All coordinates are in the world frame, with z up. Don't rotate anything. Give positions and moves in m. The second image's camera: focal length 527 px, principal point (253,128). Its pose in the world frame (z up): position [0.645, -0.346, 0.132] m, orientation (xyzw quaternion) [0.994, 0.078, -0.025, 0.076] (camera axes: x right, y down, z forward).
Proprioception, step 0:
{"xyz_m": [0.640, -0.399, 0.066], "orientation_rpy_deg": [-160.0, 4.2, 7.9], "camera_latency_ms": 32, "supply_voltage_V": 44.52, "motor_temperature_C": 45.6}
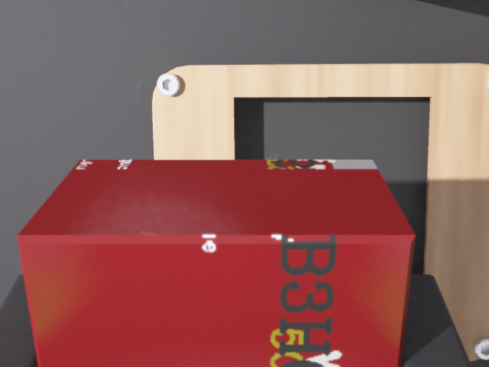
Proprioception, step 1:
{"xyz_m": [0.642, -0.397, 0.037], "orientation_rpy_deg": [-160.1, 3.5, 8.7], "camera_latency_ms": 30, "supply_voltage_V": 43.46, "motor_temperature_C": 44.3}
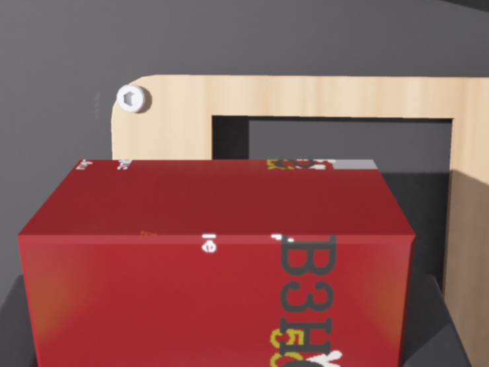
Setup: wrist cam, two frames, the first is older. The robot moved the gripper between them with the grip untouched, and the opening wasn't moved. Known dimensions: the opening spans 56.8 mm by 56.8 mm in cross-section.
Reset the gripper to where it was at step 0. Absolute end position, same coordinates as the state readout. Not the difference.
[0.640, -0.399, 0.066]
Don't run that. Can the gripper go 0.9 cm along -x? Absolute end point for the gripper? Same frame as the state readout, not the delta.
[0.633, -0.397, 0.037]
